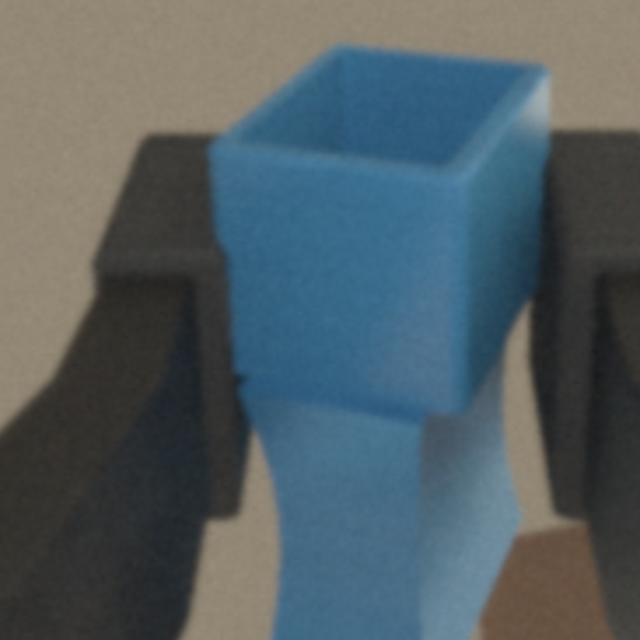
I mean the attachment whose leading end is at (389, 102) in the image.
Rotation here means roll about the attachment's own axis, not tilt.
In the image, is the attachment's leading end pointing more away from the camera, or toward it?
Toward
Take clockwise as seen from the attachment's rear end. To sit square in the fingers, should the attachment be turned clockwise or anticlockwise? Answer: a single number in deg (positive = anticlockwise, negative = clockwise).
-20.4
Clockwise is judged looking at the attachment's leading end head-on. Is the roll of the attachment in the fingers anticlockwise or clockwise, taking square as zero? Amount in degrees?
20.4 degrees clockwise
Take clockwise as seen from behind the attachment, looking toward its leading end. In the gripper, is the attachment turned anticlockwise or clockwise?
Anticlockwise
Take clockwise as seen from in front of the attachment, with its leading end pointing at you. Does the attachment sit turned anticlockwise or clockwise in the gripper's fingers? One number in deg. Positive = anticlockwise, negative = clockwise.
-20.4
